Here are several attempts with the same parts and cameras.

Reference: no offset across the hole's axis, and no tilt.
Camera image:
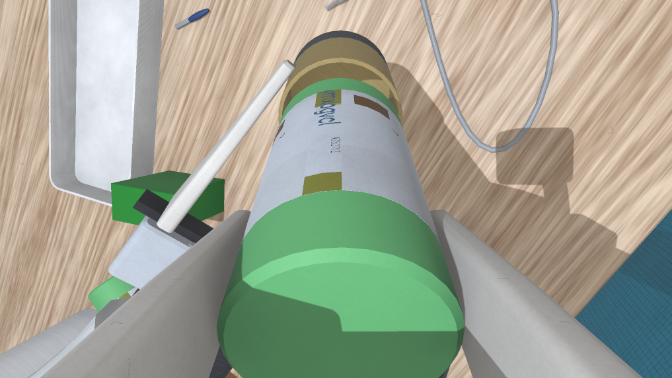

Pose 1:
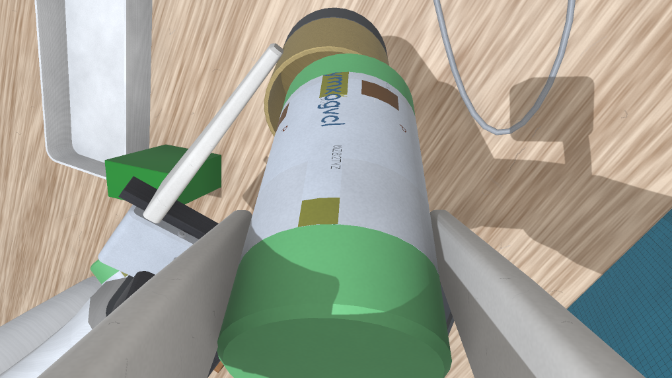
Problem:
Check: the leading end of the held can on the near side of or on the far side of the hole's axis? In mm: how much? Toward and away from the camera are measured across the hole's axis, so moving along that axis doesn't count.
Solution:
near side, 6 mm
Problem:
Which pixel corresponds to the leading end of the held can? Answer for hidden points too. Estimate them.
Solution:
x=348, y=112

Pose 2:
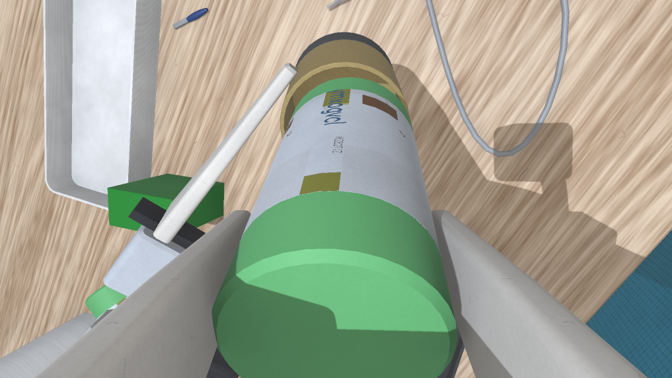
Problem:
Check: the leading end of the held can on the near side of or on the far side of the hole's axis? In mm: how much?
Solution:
far side, 1 mm
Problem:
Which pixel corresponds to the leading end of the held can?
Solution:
x=350, y=136

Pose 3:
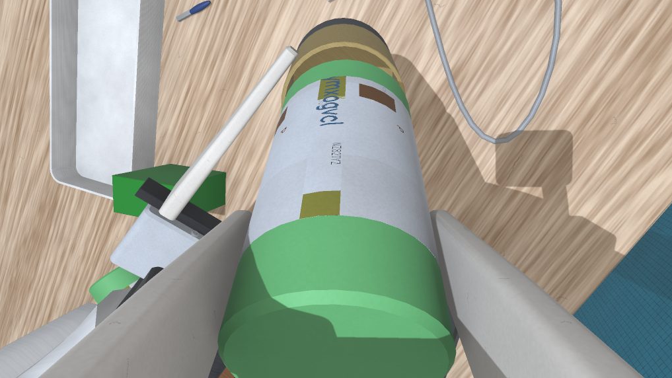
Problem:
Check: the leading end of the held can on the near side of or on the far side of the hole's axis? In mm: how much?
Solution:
near side, 3 mm
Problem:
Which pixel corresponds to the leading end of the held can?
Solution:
x=345, y=118

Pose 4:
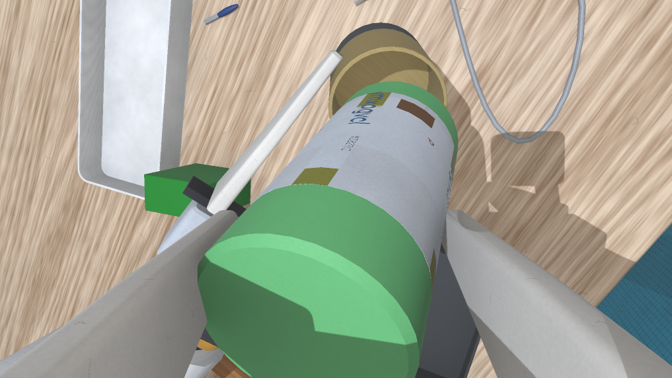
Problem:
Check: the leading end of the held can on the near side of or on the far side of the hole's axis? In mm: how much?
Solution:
far side, 3 mm
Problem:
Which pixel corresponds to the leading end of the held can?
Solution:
x=394, y=141

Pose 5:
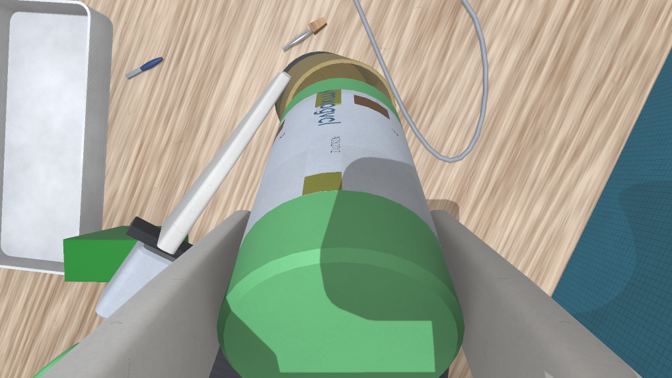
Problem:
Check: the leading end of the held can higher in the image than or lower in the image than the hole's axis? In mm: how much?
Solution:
lower, 1 mm
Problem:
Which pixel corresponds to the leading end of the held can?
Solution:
x=340, y=137

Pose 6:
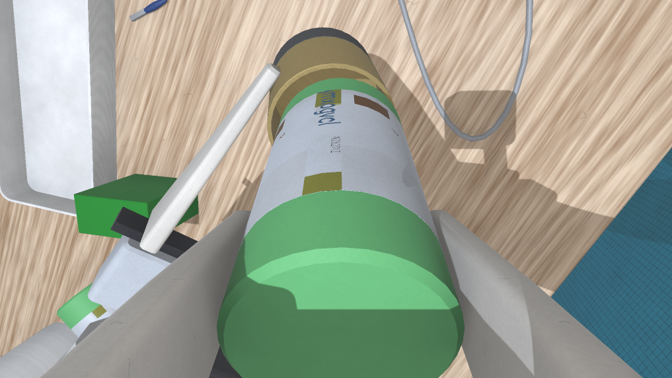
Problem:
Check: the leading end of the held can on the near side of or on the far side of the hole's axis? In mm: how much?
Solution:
far side, 1 mm
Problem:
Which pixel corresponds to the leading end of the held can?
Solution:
x=340, y=137

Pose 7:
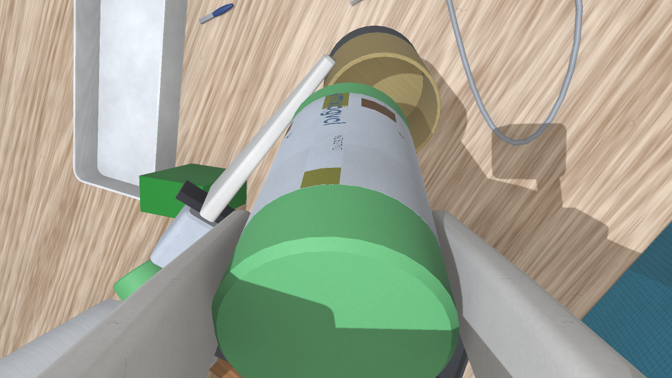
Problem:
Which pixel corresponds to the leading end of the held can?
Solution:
x=349, y=141
